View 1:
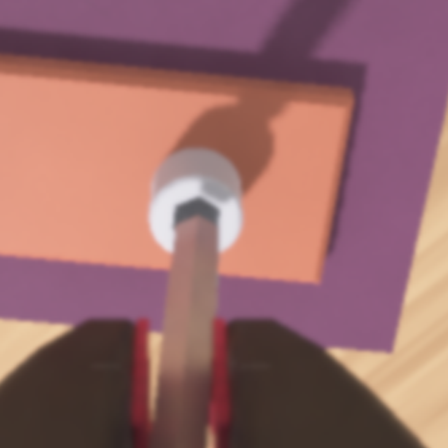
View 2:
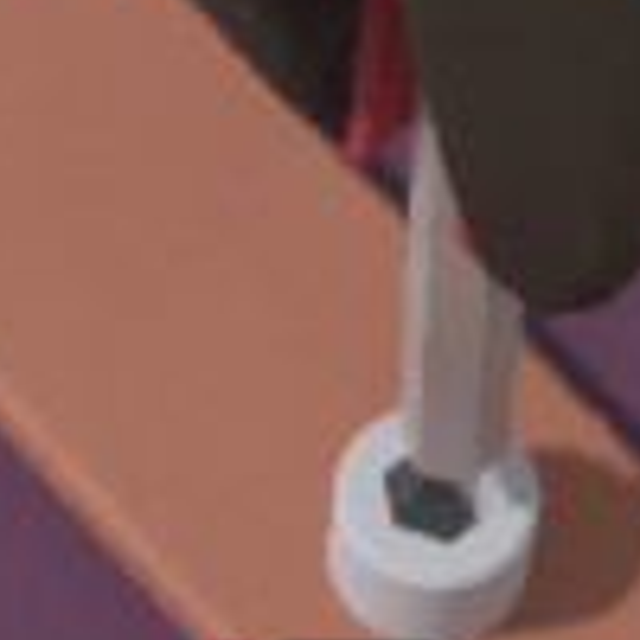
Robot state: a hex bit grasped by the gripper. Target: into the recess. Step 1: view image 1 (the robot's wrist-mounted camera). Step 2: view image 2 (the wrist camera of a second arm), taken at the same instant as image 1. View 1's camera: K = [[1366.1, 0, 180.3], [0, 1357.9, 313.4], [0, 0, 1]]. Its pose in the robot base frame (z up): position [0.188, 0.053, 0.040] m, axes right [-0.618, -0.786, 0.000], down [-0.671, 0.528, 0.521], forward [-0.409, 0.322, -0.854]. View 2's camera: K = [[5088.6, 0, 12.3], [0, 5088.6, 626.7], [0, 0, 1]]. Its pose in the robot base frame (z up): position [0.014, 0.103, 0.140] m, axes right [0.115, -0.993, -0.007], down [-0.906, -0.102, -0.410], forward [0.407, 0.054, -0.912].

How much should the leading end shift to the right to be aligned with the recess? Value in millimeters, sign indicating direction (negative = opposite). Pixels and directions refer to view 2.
0
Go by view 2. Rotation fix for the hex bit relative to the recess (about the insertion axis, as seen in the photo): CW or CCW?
CW
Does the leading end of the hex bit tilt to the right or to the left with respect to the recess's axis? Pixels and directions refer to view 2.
right
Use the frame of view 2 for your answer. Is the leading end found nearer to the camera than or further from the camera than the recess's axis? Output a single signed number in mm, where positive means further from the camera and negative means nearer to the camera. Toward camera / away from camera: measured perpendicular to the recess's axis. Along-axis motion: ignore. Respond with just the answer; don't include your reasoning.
0
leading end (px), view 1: (197, 236)
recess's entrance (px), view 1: (196, 219)
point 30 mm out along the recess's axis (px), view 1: (199, 364)
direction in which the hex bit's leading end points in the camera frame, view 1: [0.05, -0.52, 0.85]
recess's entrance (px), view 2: (438, 492)
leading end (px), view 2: (454, 440)
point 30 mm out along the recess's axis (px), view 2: (482, 212)
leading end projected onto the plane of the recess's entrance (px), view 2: (447, 486)
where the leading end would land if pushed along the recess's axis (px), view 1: (197, 214)
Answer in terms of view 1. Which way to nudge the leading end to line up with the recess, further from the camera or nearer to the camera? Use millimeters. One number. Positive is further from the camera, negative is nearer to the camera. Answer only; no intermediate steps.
1
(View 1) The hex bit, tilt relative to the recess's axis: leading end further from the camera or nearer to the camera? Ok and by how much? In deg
0°
